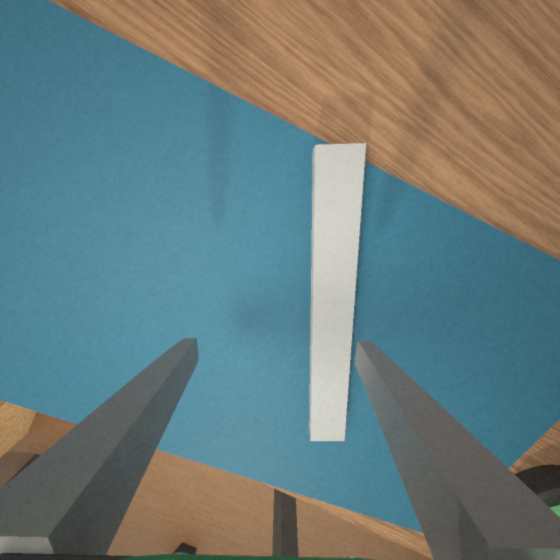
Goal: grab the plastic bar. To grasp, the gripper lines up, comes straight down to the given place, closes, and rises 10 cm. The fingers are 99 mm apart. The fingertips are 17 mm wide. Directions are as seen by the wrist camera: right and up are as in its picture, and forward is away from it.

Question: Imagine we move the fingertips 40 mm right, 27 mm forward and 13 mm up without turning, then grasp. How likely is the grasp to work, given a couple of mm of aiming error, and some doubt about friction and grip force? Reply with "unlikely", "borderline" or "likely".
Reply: likely
